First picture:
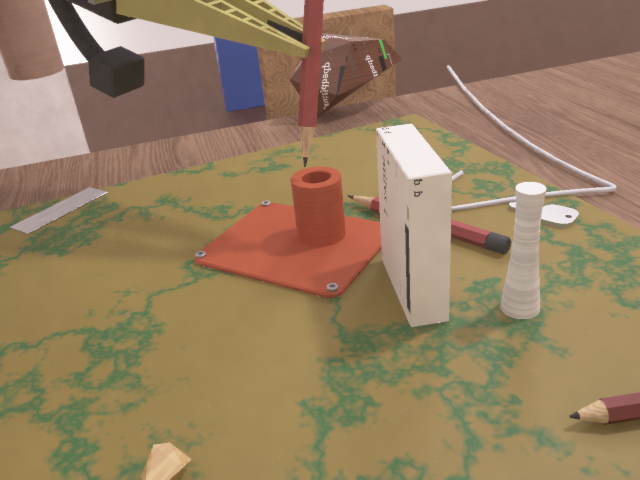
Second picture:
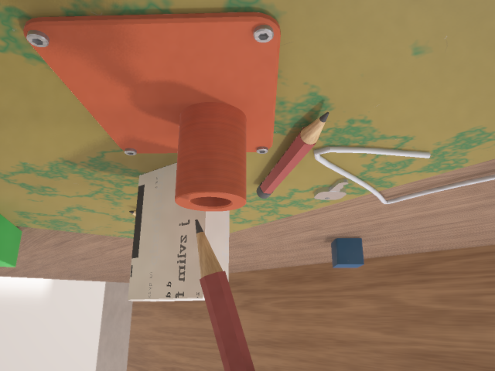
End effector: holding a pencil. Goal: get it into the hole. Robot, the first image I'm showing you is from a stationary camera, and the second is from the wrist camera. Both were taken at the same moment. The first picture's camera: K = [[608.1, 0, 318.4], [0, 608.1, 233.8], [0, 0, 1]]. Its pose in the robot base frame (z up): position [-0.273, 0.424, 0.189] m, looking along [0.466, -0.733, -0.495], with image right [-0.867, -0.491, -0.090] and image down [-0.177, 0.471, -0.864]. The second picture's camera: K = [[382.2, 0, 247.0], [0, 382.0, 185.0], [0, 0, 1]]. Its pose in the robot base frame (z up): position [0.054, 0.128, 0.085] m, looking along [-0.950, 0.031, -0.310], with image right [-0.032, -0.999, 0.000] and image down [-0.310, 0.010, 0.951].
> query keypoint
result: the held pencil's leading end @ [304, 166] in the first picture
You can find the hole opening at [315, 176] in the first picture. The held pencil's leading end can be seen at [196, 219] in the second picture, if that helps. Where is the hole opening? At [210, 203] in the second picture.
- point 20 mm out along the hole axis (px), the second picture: [209, 251]
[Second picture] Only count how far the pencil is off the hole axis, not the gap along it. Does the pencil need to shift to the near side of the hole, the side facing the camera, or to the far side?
far
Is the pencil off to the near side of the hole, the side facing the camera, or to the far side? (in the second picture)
near
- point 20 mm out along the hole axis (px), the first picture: [312, 144]
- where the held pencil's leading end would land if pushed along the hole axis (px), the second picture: [197, 201]
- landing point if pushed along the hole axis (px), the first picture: [306, 179]
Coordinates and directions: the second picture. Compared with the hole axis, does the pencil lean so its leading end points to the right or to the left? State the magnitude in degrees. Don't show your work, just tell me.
left, 18 degrees
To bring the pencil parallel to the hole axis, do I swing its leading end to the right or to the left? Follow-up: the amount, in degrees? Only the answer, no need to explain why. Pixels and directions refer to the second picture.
right, 18 degrees
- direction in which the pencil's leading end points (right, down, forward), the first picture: [-0.06, 0.97, 0.24]
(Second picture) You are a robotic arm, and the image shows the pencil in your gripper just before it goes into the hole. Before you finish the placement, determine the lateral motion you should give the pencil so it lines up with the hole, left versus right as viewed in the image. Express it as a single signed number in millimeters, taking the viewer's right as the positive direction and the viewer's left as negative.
+6 mm
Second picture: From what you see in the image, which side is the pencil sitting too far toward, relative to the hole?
The left
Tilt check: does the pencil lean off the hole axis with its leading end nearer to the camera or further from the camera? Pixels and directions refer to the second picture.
further
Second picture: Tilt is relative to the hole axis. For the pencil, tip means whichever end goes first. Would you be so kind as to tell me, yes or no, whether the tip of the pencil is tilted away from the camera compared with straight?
Yes
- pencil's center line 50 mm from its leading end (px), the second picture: [233, 347]
